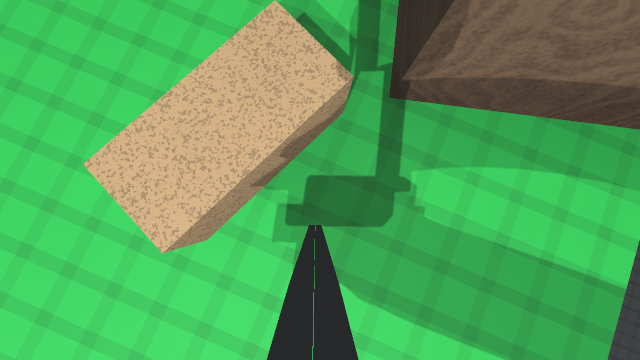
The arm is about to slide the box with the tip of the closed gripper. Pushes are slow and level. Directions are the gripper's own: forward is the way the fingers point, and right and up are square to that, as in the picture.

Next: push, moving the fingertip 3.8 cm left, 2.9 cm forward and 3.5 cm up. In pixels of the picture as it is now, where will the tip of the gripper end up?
(250, 147)

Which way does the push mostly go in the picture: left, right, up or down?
up

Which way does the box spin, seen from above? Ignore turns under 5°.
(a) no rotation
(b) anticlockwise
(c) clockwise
a

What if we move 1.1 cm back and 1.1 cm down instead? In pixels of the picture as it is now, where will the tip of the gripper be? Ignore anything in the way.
(314, 258)
